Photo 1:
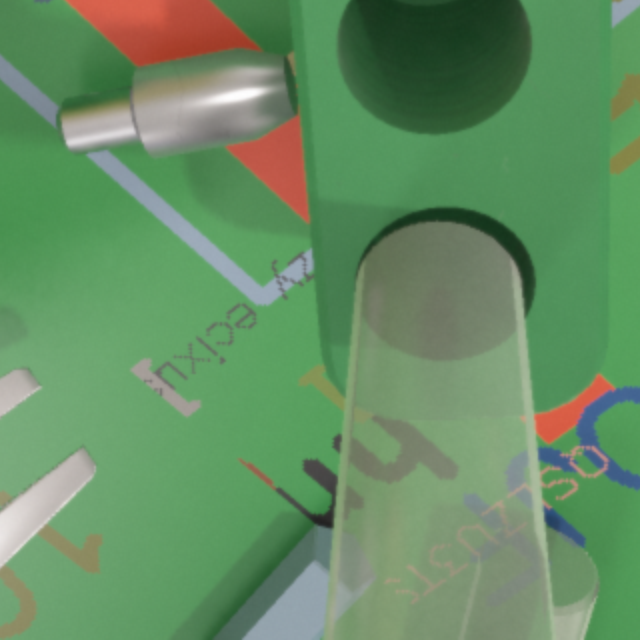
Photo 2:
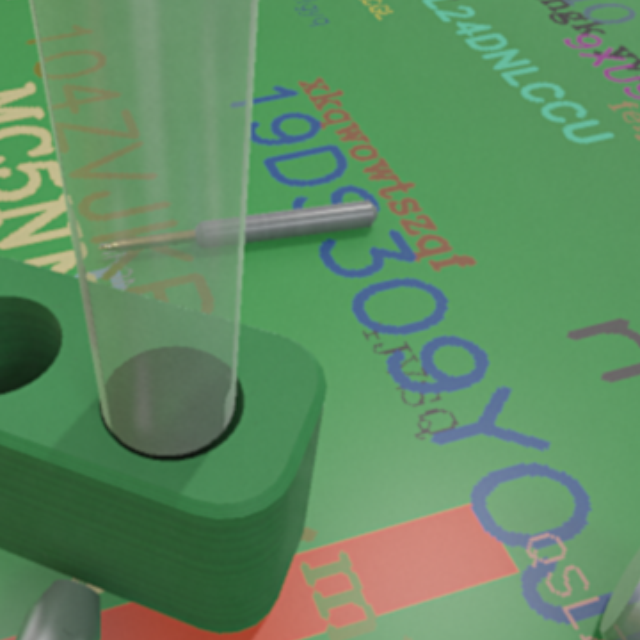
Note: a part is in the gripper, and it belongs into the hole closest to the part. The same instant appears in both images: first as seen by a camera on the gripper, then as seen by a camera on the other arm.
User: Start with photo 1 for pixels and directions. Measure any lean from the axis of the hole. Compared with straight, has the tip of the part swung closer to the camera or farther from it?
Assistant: closer
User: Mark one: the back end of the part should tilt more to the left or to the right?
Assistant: right
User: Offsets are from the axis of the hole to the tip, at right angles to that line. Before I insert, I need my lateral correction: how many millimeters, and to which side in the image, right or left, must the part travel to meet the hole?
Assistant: 0.9 mm, right
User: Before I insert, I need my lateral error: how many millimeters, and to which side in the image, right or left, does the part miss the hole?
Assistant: 0.9 mm, left
